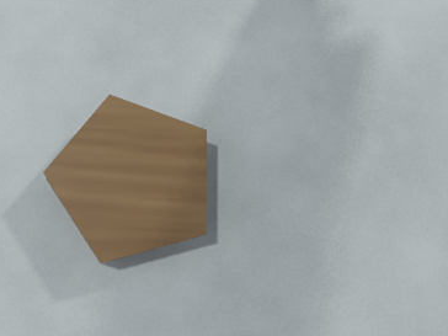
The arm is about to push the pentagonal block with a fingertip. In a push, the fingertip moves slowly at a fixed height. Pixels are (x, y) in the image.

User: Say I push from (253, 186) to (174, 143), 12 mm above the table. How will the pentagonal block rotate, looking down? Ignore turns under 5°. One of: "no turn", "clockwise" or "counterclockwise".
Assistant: counterclockwise
